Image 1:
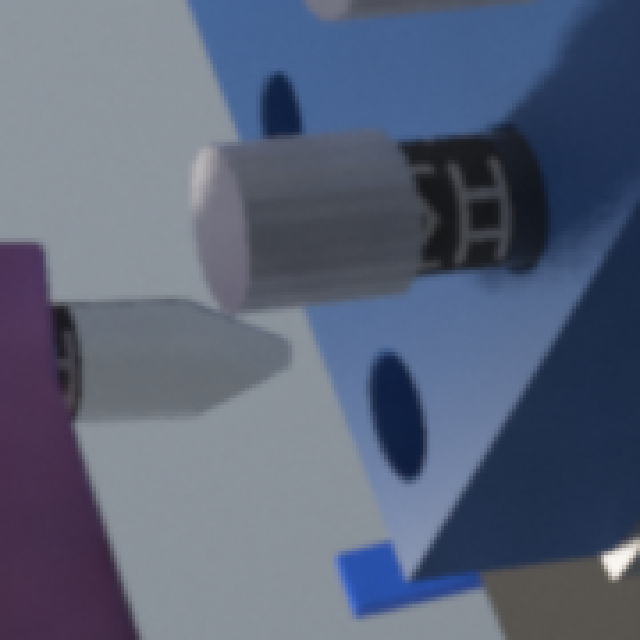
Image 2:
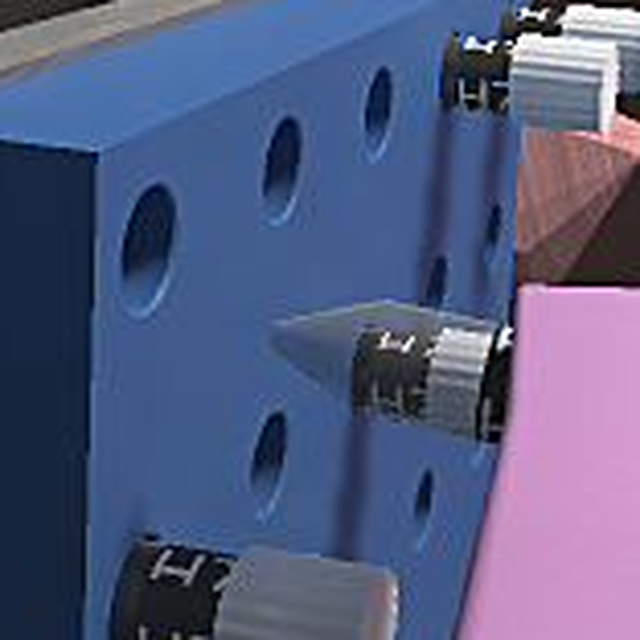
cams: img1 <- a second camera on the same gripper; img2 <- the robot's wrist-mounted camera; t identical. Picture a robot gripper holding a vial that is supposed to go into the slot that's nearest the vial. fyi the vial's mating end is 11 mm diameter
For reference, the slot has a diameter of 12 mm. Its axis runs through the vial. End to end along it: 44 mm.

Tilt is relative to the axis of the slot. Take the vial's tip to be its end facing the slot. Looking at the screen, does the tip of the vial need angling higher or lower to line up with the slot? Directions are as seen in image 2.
Lower
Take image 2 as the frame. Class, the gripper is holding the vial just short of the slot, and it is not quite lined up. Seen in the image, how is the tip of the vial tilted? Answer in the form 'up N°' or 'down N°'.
up 4°
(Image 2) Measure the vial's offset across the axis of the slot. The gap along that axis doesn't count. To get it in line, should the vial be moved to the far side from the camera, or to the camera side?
To the camera side, 6 mm.
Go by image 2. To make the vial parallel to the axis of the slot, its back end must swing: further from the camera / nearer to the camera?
nearer
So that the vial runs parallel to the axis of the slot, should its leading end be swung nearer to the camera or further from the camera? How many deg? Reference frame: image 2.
further, 4°
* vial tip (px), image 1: (286, 353)
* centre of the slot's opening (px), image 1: (396, 415)
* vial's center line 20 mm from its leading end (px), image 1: (80, 362)
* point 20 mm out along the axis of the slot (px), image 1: (197, 440)
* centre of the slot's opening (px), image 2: (150, 249)
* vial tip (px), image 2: (275, 335)
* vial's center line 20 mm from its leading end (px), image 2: (474, 378)
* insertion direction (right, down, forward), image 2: [-0.97, -0.10, 0.23]
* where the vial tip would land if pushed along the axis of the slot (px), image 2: (163, 318)
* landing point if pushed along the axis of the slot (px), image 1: (404, 338)
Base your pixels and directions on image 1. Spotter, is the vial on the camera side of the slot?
Yes
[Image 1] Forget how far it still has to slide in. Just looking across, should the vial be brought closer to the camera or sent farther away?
farther away
